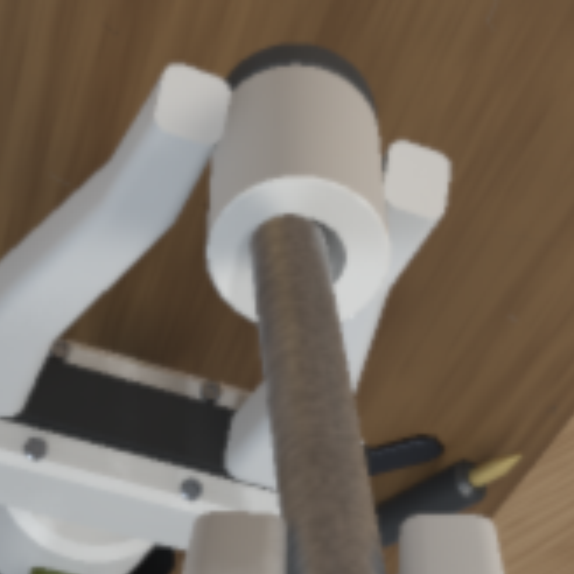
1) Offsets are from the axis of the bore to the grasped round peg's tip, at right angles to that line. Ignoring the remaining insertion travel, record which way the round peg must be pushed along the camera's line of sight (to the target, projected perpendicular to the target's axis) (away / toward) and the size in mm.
Away, 6.4 mm

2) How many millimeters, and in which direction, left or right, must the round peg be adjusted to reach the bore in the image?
1.6 mm, right

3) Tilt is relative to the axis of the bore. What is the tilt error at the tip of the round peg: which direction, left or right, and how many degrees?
Left, 4°
